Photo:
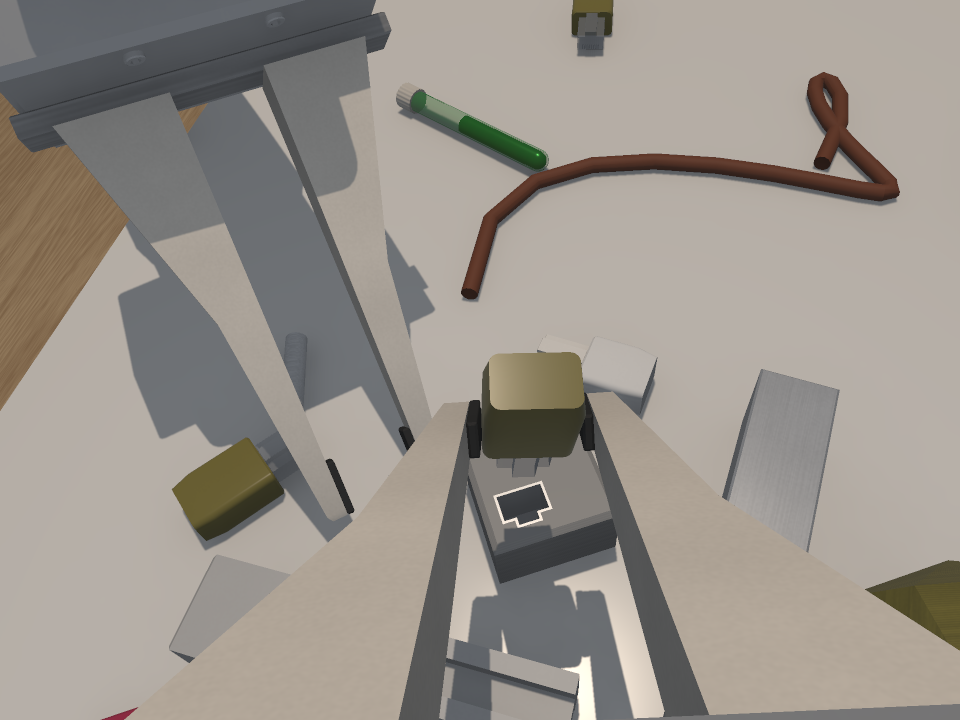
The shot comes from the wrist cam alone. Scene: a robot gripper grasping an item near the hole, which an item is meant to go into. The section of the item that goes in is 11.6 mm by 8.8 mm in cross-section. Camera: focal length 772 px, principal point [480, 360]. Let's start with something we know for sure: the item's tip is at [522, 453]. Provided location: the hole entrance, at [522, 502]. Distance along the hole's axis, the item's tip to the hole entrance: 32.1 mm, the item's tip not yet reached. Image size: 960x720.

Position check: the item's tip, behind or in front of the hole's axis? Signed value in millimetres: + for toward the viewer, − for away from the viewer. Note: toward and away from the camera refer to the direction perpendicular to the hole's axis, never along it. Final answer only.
3

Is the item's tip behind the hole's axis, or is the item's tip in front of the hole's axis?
in front

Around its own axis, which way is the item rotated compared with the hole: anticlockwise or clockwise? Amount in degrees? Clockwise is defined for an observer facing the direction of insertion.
clockwise, 15.3 degrees

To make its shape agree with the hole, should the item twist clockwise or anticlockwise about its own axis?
anticlockwise

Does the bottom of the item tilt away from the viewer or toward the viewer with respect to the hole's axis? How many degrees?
away, 10.9 degrees

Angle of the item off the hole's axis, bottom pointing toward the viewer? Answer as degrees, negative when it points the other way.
-10.9

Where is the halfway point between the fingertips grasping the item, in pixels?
[528, 412]

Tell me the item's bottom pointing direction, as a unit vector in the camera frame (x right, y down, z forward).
[-0.01, 0.42, 0.91]

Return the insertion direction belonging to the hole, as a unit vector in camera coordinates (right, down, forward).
[0.09, 0.58, 0.81]

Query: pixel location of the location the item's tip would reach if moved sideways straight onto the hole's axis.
[516, 441]

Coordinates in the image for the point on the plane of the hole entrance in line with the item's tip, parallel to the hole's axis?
[527, 513]
